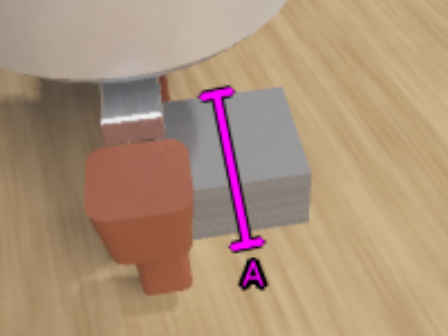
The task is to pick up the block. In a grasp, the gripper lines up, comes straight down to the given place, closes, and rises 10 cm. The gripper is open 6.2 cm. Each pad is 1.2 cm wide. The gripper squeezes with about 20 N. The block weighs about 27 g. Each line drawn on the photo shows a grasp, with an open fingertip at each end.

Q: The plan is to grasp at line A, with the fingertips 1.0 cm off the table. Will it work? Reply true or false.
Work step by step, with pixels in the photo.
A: Open fingertips: (216, 94) and (247, 244)
Way in: clear.
The fingers overlap it by 1.0 cm from their tips.
Width at the pads: 3.6 cm
Once gripped, the pads press on it head-on.
Weight: about 27 g
Center of mass: (228, 161), 0.1 cm horizontally from the middle of where it's gripped
The pads can hold that.
Answer: true
